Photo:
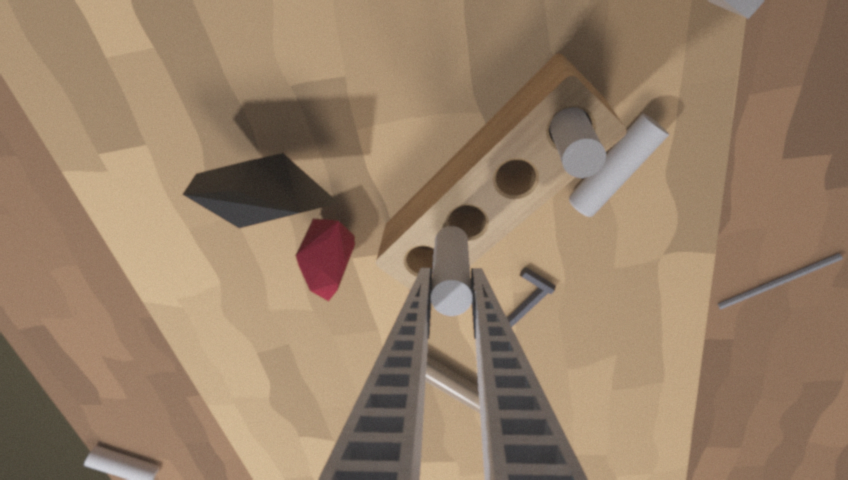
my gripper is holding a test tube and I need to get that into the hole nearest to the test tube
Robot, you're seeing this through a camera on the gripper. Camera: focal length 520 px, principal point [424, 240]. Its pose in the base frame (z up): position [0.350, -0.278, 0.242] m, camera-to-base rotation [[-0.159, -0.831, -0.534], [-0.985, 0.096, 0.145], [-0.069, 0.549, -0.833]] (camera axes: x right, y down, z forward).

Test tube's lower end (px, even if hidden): [451, 240]
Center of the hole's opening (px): [467, 222]
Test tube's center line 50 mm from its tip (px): [451, 295]
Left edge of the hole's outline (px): [448, 222]
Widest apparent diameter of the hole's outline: 38 px
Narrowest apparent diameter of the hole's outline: 32 px
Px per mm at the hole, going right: 2.2
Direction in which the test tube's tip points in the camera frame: [0.05, -0.41, 0.91]
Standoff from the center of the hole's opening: 5 mm
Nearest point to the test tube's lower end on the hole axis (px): [467, 228]
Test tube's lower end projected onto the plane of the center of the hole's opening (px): [451, 235]
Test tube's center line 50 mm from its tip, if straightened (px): [447, 311]
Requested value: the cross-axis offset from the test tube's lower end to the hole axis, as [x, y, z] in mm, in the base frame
[6.1, -8.1, 0.0]
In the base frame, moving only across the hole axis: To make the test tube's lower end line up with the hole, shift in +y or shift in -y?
-y
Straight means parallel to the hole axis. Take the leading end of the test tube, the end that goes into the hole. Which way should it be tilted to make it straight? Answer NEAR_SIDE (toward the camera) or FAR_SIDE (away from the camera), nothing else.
NEAR_SIDE
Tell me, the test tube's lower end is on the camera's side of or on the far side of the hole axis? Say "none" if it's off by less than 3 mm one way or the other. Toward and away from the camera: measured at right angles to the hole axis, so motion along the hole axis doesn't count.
Far side
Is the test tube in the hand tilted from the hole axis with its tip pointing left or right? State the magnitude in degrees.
Left, 1.4°
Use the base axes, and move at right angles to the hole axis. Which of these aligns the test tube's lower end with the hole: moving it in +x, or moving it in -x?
+x
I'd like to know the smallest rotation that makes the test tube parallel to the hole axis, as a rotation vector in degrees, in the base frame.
[-3, -9, 0]
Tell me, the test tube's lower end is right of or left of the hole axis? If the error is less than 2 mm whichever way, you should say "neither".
Left
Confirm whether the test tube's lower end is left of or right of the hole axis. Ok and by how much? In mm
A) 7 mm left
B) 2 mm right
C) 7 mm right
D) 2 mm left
A
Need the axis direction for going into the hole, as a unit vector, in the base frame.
[0.00, 0.00, -1.00]
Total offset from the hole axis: 10 mm
